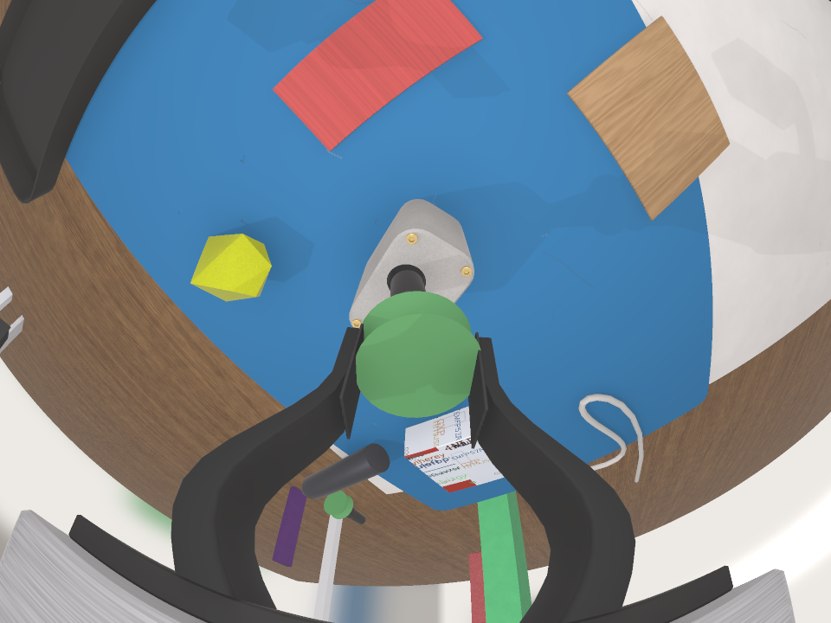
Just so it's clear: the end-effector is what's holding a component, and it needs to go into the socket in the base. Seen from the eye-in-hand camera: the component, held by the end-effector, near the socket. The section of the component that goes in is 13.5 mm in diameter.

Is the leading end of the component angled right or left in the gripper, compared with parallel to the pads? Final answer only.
left
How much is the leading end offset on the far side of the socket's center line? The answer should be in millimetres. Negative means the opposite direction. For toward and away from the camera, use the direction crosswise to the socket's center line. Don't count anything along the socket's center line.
0.3
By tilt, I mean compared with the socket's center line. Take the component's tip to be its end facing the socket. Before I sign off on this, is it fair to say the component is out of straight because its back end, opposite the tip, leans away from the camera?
No
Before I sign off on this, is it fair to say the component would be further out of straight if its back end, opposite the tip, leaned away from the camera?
No
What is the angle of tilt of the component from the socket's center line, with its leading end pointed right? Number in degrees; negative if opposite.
-5
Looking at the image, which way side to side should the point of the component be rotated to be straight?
Right
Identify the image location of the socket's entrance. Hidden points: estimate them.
(406, 281)
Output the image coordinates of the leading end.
(406, 285)
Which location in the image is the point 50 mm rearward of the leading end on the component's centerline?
(417, 355)
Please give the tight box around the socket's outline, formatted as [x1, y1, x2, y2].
[387, 265, 425, 297]
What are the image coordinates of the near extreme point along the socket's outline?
(408, 265)
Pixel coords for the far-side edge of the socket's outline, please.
(404, 297)
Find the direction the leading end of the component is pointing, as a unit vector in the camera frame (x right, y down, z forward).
[-0.08, -0.45, 0.89]
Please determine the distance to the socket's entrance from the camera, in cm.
13.6 cm
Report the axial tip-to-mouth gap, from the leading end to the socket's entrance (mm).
2.2 mm
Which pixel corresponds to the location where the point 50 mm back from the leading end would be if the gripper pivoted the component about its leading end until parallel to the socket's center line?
(398, 372)
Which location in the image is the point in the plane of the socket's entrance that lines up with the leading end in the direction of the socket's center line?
(407, 282)
